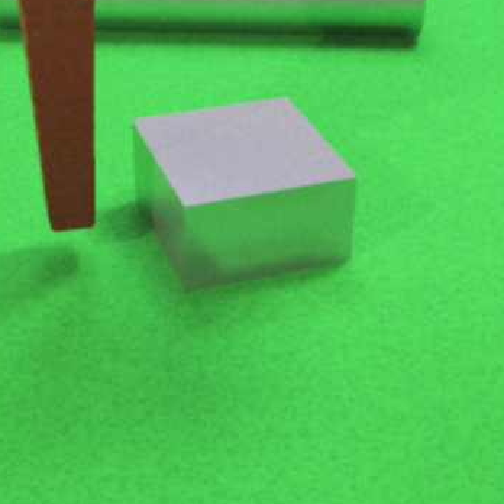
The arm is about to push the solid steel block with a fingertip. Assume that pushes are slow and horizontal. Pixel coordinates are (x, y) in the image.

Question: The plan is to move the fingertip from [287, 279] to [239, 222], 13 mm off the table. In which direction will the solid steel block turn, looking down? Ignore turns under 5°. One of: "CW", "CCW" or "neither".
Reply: CW
